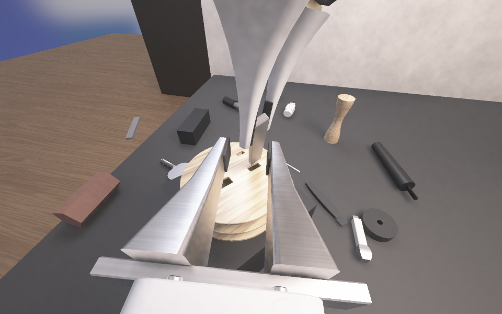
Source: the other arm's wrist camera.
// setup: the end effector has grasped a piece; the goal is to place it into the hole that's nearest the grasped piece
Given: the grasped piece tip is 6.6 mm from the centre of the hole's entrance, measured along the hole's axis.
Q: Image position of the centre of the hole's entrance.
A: (254, 166)

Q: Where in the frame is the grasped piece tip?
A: (254, 160)

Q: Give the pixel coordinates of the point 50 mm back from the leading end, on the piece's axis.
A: (256, 141)

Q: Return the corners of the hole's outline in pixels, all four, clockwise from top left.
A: (246, 167), (257, 162), (261, 165), (250, 171)

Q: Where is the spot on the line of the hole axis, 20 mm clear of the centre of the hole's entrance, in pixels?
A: (254, 152)

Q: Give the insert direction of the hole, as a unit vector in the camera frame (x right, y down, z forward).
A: [-0.01, 0.73, 0.68]

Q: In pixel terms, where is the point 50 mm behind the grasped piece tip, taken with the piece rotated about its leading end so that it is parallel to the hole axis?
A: (256, 118)

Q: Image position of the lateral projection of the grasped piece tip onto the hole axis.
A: (254, 162)

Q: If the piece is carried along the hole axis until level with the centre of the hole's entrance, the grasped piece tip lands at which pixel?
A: (254, 164)

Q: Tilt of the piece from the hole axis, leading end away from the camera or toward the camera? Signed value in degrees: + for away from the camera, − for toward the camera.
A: 28.6

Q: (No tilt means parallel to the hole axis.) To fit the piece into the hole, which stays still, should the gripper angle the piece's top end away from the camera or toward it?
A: Angle the top end 28.6 degrees away from the camera.

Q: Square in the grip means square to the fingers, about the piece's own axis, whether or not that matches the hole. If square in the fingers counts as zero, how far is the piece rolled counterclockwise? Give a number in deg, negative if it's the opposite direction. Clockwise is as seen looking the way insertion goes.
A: -19.0
